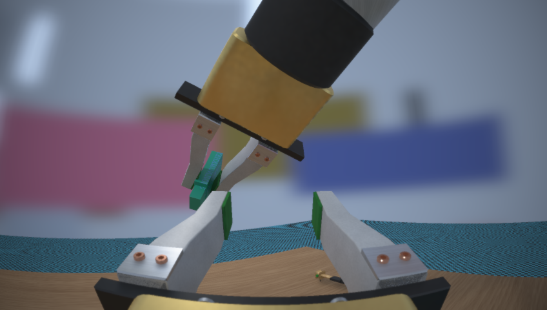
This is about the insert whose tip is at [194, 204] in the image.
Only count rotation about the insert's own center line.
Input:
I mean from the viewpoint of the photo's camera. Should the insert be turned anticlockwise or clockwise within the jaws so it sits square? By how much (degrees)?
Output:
20° clockwise

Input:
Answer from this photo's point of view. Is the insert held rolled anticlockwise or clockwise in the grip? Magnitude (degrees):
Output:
20° anticlockwise

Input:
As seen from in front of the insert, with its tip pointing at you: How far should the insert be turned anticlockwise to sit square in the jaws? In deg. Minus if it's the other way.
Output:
-20
